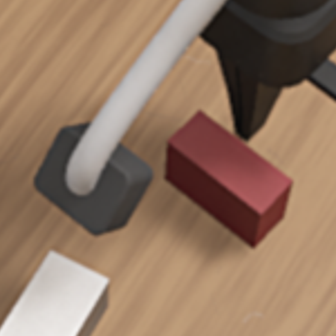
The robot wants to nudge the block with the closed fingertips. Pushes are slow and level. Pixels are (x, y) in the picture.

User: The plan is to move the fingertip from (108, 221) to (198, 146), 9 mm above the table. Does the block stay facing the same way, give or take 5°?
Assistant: No.
